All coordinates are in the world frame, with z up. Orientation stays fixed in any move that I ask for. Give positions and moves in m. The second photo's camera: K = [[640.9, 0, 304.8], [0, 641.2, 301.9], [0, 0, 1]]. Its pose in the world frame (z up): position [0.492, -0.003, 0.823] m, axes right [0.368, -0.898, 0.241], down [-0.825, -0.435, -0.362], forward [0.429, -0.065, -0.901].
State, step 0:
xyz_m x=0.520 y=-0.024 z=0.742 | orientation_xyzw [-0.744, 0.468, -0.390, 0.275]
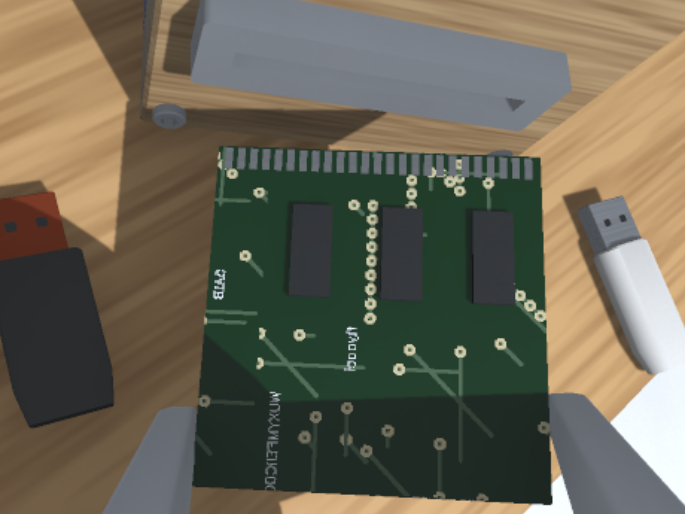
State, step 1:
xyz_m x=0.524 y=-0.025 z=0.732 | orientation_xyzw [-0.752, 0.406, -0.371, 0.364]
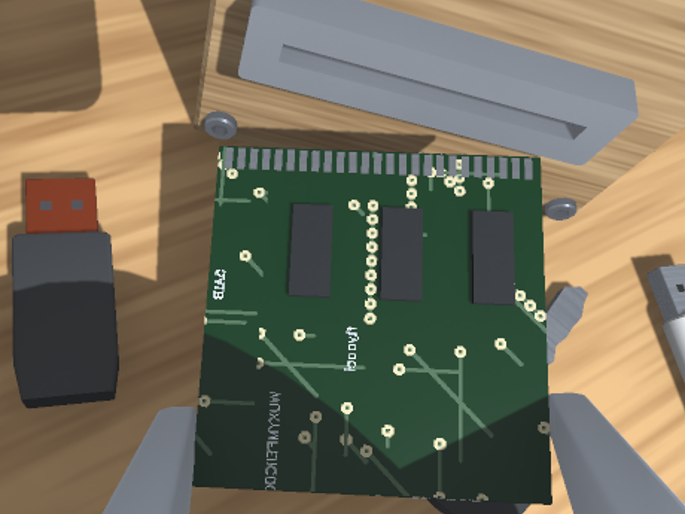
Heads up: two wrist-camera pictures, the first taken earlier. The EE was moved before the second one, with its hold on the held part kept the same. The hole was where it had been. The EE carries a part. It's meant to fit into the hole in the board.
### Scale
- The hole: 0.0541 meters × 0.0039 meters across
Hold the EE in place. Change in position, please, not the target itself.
x=0.000 y=0.000 z=0.000
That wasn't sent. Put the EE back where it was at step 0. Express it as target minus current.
x=-0.004 y=0.001 z=0.010
